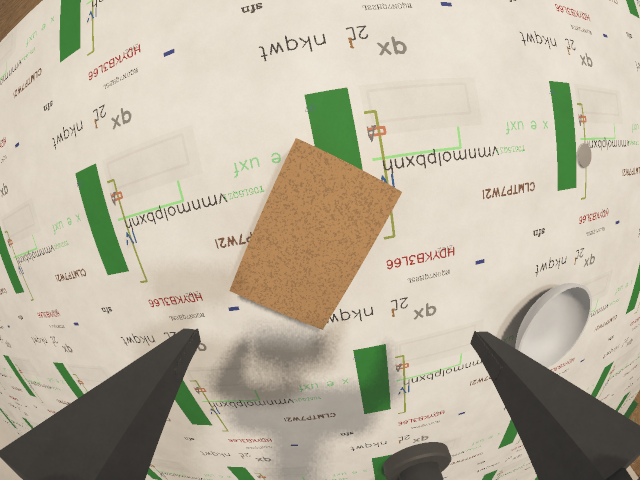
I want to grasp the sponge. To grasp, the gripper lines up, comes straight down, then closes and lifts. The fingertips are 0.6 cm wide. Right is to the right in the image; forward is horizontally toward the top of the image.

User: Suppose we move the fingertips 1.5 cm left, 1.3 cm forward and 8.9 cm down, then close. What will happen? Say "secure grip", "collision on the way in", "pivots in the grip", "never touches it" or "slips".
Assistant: secure grip
